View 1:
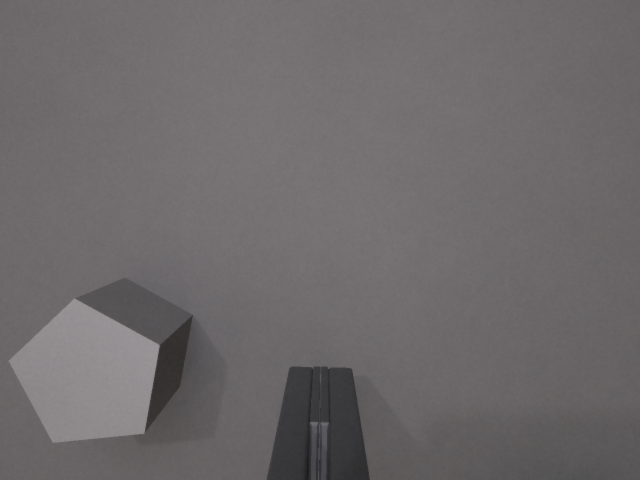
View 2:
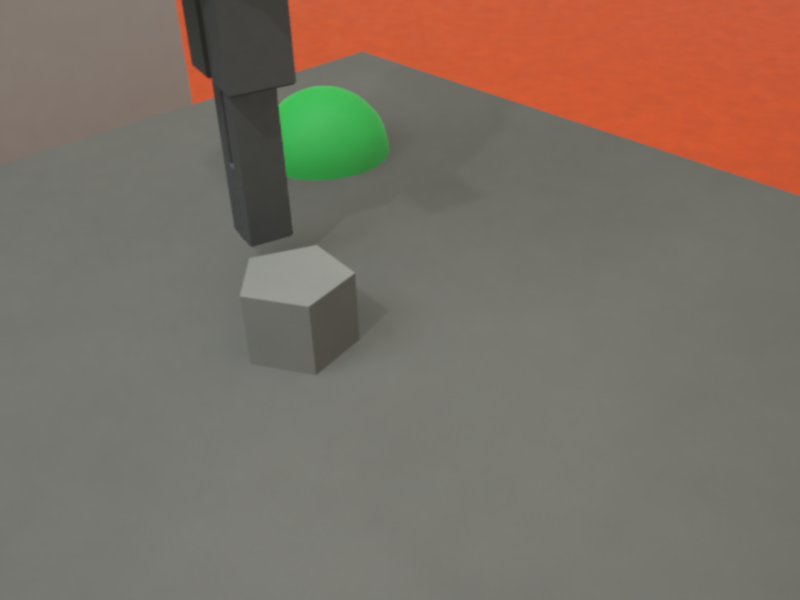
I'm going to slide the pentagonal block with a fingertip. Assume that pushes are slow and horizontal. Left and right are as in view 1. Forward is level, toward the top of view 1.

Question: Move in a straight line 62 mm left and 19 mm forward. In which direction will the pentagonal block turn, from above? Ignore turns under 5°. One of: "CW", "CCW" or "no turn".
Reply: CCW

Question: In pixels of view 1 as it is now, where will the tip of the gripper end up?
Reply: [113, 333]

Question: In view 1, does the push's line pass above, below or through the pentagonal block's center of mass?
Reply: Above it
